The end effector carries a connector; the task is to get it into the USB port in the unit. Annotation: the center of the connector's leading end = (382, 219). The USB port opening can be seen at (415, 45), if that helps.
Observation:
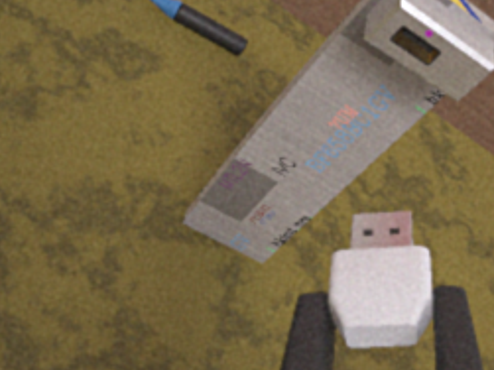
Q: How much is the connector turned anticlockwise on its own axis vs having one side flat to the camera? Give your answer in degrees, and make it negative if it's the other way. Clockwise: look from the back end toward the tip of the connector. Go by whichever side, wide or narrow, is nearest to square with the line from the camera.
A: 6
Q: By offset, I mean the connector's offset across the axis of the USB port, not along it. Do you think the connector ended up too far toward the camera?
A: No
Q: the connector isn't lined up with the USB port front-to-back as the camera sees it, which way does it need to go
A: forward, toward the camera
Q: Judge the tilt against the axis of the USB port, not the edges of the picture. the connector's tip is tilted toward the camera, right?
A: no
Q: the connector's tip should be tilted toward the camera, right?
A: yes
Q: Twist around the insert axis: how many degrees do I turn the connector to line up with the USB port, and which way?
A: 43°, clockwise
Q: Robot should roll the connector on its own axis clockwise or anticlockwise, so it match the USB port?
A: clockwise
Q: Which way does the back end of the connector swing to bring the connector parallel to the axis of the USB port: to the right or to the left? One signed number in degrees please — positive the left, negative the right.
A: 3
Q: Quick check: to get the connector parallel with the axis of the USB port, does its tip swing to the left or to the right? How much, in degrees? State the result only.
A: right, 3°
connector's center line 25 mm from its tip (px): (381, 317)
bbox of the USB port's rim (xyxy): [391, 27, 439, 64]
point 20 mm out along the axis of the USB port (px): (413, 92)
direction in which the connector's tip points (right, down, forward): [-0.01, -0.64, 0.77]
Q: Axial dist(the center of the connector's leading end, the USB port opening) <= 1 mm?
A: no
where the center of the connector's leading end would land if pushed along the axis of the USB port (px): (396, 64)
